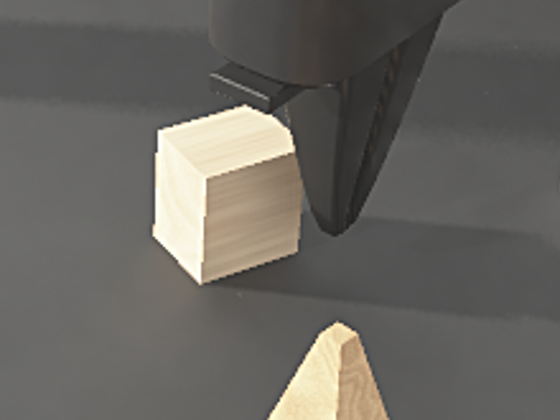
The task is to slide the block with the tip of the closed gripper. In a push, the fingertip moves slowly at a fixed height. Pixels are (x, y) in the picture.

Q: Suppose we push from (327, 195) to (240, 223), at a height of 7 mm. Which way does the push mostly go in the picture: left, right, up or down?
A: left

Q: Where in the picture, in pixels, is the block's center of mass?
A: (228, 192)

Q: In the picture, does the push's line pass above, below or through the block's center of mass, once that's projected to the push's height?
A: Through it

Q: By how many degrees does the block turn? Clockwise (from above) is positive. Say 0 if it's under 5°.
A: 0
